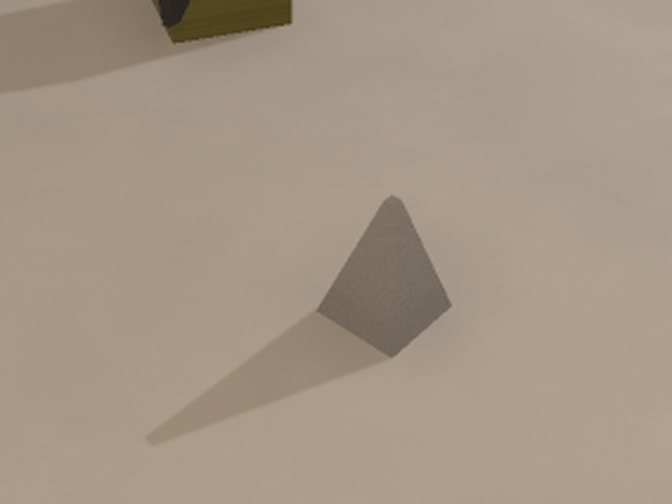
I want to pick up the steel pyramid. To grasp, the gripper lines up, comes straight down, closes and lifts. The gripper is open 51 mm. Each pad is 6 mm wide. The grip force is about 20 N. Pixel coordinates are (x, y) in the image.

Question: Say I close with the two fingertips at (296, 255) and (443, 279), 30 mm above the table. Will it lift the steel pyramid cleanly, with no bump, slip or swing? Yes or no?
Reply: No
